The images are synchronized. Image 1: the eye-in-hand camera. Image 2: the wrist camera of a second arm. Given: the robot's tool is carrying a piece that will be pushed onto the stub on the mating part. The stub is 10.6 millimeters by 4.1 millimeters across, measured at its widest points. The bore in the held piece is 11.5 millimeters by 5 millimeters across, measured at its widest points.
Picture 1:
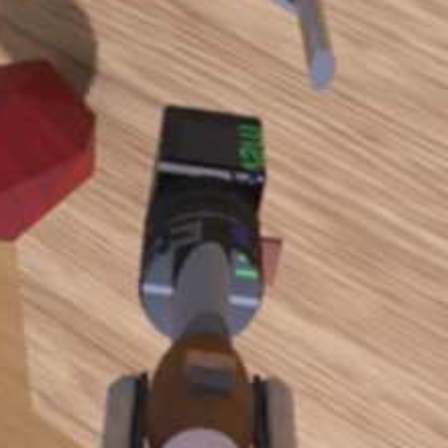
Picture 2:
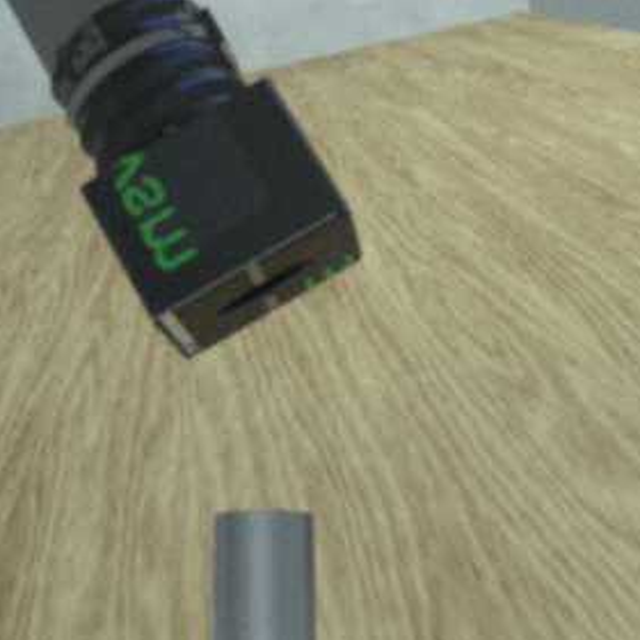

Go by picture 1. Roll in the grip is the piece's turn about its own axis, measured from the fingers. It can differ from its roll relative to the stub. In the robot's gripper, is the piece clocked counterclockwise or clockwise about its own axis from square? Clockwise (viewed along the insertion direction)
clockwise
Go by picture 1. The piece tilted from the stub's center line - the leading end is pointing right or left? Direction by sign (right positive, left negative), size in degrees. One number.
2
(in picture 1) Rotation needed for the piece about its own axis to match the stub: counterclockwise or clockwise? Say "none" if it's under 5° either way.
counterclockwise
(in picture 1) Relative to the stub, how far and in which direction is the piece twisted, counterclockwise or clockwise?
It's twisted 12° clockwise.
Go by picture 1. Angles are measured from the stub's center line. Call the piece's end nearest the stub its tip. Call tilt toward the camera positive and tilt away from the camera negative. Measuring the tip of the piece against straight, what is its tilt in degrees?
-29°
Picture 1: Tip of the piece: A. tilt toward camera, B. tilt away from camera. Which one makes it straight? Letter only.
A
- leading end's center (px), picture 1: x=202, y=171
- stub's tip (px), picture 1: x=322, y=71
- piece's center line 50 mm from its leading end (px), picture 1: x=200, y=402
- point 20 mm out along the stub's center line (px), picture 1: x=344, y=181
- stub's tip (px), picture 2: x=264, y=515
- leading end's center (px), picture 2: x=264, y=290
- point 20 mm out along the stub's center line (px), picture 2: x=263, y=342
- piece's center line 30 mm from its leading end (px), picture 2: x=122, y=46
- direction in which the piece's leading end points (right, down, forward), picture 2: [0.47, 0.84, -0.25]
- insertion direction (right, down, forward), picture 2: [0.00, 0.93, -0.38]
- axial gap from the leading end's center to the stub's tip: 16 mm
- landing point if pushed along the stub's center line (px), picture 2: x=265, y=446
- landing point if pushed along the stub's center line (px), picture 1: x=191, y=84
